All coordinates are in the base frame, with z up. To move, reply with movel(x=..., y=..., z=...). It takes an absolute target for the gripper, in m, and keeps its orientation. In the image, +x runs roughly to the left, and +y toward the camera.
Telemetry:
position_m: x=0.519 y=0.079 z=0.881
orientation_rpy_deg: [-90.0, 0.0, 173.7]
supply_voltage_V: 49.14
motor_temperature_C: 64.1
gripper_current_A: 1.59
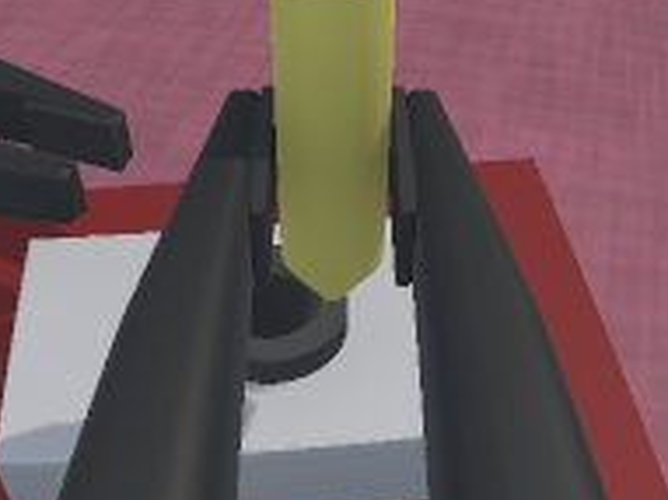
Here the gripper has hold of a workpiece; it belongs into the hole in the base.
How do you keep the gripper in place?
movel(x=0.519, y=0.079, z=0.881)
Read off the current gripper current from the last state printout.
1.59 A
